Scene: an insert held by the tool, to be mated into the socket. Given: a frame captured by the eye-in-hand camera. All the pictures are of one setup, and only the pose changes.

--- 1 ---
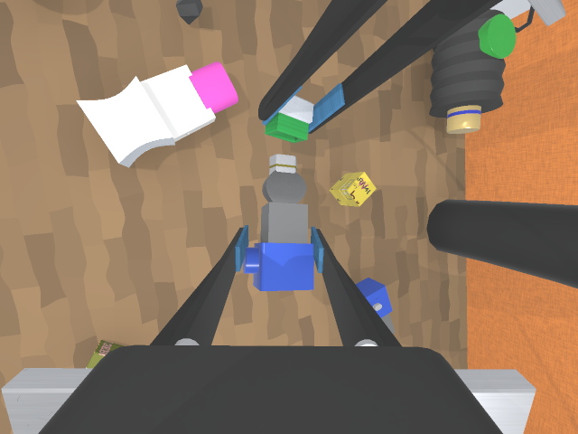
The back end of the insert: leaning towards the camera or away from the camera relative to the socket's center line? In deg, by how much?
towards, 6.0°

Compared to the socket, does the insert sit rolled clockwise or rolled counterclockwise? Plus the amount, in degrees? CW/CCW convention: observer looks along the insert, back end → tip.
counterclockwise, 21.6°

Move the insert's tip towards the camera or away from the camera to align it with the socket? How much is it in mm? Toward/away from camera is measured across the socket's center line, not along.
away, 0.2 mm
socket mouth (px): [286, 137]
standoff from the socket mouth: 12.2 mm

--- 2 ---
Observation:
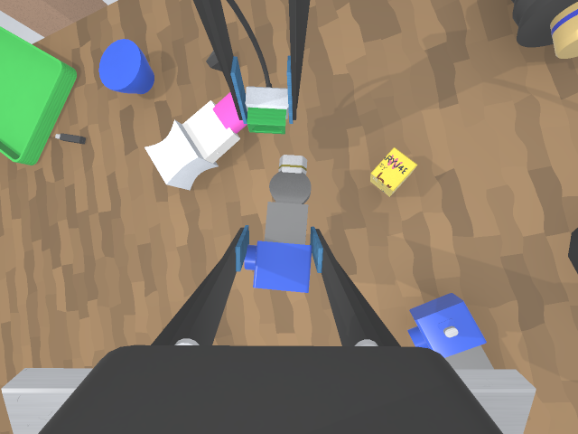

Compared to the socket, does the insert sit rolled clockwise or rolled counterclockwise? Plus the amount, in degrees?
counterclockwise, 5.3°

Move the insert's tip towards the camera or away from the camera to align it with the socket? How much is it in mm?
away, 1.1 mm
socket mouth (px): [266, 129]
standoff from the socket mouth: 17.5 mm

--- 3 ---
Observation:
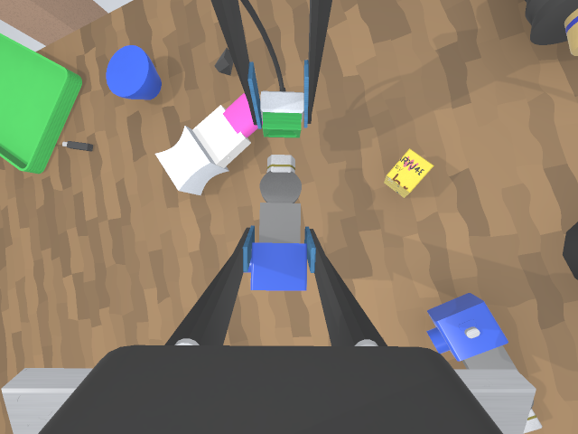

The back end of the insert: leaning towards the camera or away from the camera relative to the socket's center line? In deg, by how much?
0.0°

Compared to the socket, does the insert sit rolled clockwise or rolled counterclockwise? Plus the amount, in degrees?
0.0°

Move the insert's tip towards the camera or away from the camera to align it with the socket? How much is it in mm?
0.0 mm
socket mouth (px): [281, 133]
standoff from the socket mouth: 14.9 mm
